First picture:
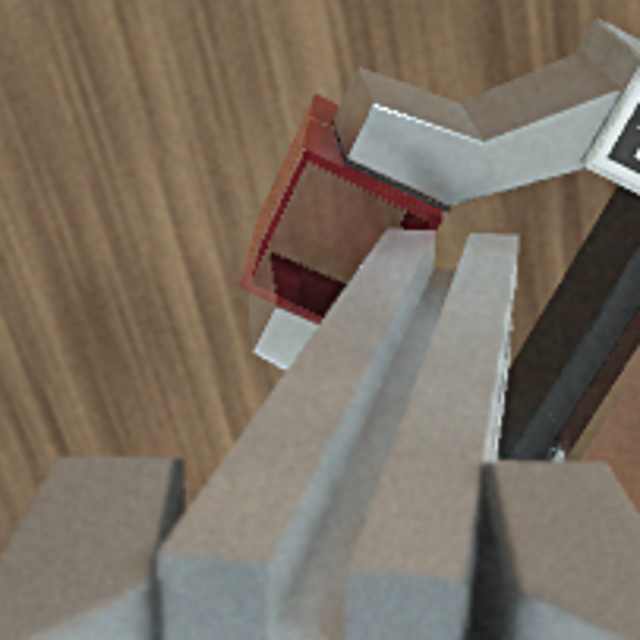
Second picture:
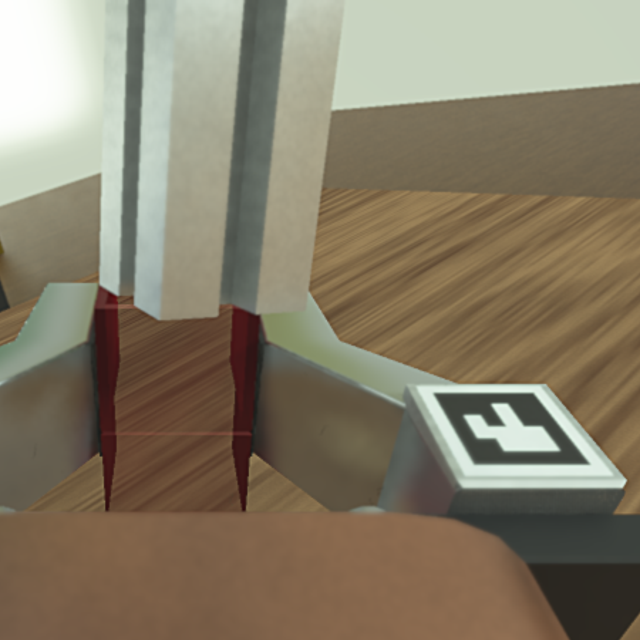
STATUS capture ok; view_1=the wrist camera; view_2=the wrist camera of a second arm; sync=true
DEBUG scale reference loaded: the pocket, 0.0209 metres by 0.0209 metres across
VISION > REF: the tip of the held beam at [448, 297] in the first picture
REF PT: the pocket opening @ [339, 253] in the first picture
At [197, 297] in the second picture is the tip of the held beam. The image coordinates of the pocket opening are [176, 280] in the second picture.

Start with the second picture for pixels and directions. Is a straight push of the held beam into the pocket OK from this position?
No. Tilt the held beam's back end 3 deg to the left and 9 deg toward the viewer, pivoting on its leading end. Turn it 25 deg clockwise, as seen from its back end. Shift the held beam 3.1 mm to the left and 17.8 mm away from the viewer. Then slide it straight in.
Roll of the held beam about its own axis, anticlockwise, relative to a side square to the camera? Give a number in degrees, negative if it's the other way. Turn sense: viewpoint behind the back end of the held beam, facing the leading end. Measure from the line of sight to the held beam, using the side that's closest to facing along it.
29
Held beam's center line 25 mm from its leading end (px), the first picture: [435, 335]
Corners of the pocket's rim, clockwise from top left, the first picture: [307, 161], [430, 223], [368, 339], [250, 282]
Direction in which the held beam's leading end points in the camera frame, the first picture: [0.16, -0.41, 0.90]
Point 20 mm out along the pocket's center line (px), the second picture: [177, 149]
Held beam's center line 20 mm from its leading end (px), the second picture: [208, 135]
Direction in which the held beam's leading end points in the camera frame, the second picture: [-0.05, 0.95, 0.31]
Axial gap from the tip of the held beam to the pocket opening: 4.0 mm
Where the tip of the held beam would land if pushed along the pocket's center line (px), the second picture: [196, 325]
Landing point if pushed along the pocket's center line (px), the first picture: [447, 289]
